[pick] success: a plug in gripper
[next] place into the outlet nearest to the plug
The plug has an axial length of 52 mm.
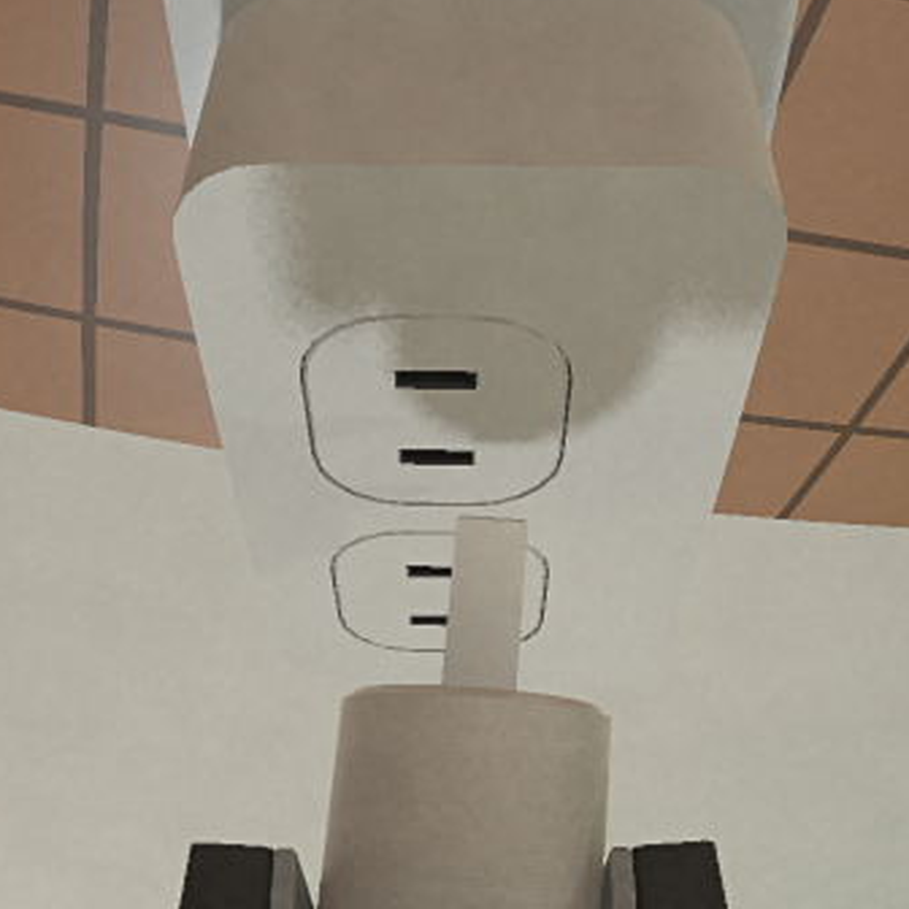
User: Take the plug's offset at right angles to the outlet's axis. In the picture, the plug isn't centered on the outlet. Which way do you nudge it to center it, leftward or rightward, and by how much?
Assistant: Leftward, 5.3 mm

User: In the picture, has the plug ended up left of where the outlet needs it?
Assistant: No

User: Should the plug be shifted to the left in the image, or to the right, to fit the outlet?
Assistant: It should be shifted to the left.

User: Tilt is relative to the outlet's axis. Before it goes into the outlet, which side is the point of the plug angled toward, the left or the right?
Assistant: It's angled toward the right.

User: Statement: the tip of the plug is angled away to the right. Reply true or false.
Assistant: true

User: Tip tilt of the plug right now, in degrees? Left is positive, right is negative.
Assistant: -4°

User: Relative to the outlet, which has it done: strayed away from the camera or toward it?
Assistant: away

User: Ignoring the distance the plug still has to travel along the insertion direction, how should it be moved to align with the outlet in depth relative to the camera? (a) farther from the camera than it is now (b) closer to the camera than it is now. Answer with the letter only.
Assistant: b

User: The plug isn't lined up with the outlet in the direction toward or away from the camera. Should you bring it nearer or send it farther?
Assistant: Nearer

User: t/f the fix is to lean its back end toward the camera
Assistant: true

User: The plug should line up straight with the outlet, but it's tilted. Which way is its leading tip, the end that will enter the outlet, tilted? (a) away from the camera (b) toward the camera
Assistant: b
